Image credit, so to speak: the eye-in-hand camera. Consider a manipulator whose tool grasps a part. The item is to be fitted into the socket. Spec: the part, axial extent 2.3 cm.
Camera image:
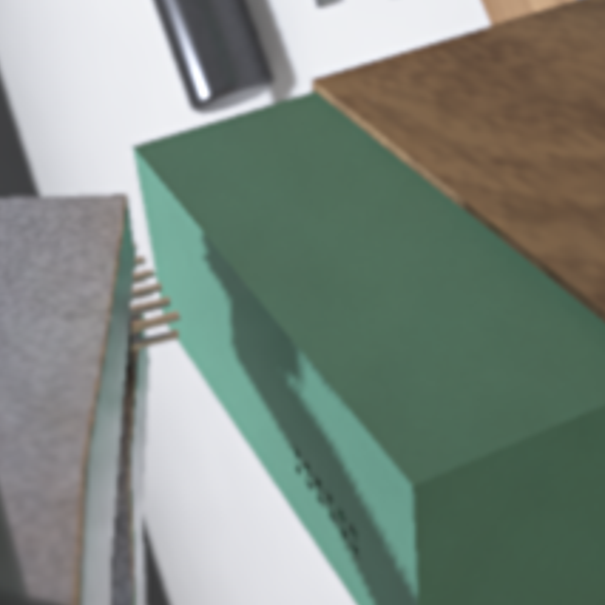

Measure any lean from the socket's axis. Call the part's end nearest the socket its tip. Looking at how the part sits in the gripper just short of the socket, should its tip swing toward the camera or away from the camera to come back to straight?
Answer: Its tip should swing 5.3° toward the camera.

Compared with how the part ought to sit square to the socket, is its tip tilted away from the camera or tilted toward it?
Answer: Away from the camera

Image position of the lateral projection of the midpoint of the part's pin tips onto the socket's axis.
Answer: (261, 525)

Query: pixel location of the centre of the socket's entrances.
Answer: (324, 499)

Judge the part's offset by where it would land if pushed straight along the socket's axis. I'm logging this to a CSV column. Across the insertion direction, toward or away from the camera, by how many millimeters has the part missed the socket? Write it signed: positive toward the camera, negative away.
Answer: -8.6

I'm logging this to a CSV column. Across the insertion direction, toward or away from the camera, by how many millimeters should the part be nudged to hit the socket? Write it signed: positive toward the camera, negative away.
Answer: 8.6

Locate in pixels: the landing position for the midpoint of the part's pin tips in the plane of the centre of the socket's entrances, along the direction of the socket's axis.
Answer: (215, 268)

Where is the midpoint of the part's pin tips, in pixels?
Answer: (156, 289)

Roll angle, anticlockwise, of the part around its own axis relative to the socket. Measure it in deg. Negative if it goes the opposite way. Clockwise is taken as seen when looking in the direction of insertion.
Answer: -7.7

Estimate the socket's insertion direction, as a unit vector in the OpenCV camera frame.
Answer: [0.91, -0.30, 0.29]
